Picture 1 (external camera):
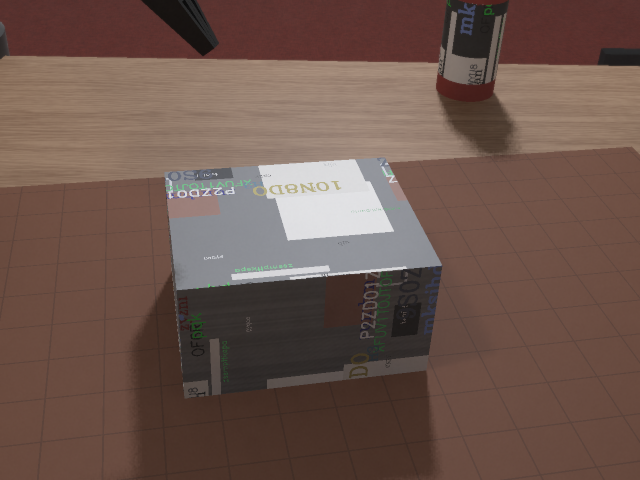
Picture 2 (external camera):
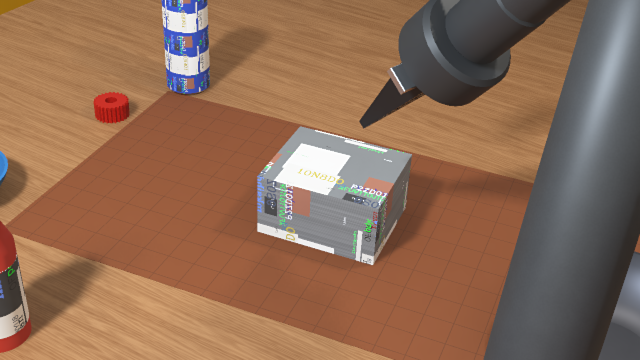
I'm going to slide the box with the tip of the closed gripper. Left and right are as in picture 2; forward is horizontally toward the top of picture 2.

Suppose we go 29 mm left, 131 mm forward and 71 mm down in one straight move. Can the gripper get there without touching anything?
Yes.
